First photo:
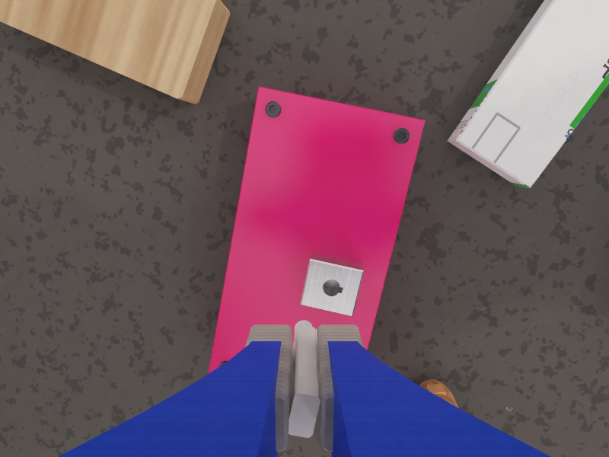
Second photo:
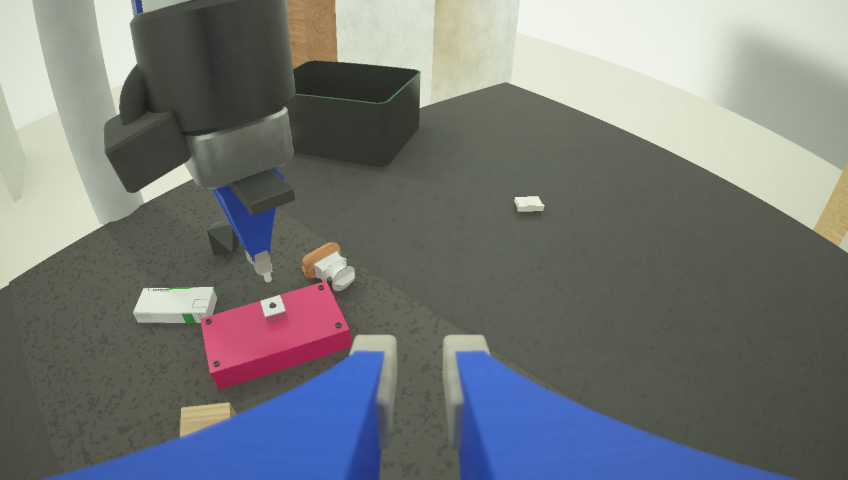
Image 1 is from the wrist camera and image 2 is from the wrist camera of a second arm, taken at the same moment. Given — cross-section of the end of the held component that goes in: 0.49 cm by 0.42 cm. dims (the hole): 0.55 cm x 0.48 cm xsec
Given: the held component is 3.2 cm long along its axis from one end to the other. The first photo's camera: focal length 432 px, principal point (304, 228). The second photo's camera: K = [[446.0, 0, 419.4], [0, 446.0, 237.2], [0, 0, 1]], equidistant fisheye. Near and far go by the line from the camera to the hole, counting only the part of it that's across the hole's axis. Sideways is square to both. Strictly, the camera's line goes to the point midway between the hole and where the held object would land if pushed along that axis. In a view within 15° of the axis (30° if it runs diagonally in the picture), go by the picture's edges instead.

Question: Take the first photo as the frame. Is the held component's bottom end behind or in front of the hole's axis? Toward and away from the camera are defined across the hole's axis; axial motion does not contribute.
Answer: Behind
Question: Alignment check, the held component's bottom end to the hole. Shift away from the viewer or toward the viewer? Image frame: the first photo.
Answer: Toward
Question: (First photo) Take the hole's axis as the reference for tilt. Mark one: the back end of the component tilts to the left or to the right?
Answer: right
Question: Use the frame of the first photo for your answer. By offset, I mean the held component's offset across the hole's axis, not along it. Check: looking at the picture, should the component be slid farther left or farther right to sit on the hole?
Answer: Farther right
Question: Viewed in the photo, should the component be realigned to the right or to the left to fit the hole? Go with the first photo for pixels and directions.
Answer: Right
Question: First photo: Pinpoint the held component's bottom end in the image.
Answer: (303, 328)
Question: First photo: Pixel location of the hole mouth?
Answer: (331, 288)
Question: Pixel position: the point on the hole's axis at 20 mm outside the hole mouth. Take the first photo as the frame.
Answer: (329, 314)
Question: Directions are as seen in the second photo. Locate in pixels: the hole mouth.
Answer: (272, 305)
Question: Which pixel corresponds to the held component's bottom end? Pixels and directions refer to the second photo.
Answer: (268, 280)
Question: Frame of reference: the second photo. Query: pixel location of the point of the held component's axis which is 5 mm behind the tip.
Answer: (266, 273)
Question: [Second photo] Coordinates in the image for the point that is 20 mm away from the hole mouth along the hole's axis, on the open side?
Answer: (266, 283)
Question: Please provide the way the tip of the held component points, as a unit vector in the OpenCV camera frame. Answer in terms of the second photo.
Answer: [0.02, 0.82, 0.57]
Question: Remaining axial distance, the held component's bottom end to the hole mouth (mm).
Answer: 27.2 mm
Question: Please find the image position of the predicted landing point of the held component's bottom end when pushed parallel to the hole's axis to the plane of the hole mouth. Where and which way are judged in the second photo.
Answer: (277, 310)
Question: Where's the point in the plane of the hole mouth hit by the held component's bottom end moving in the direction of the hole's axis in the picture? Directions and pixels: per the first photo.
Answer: (312, 290)
